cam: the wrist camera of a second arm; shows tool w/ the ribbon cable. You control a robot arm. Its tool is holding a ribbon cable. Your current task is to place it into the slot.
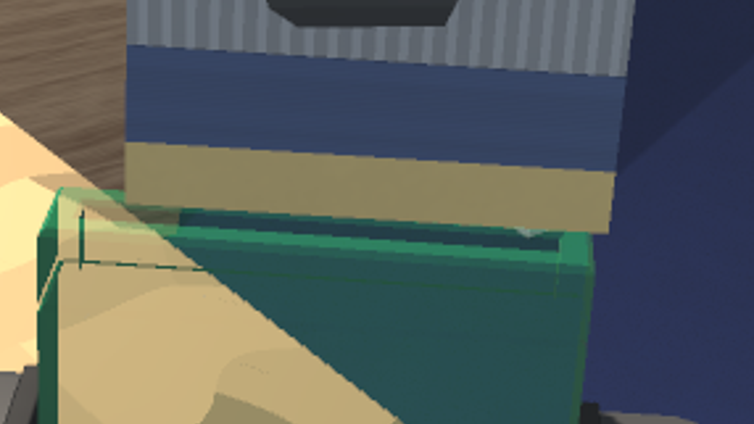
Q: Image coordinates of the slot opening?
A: [321, 225]

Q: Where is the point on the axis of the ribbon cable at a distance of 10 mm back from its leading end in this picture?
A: [377, 59]

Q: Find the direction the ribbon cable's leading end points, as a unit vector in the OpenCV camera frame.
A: [-0.08, 0.92, 0.38]

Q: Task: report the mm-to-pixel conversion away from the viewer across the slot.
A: 8.2

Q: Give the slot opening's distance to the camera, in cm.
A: 12.1 cm

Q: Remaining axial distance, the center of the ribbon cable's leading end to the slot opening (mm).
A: 4 mm

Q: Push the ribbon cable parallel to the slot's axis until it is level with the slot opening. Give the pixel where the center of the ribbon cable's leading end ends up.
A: [364, 274]

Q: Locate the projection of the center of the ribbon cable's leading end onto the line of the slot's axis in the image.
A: [324, 169]

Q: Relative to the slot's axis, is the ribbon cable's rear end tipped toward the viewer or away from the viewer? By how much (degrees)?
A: Toward, 1°

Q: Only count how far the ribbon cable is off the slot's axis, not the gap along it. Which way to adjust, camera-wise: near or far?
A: Far.
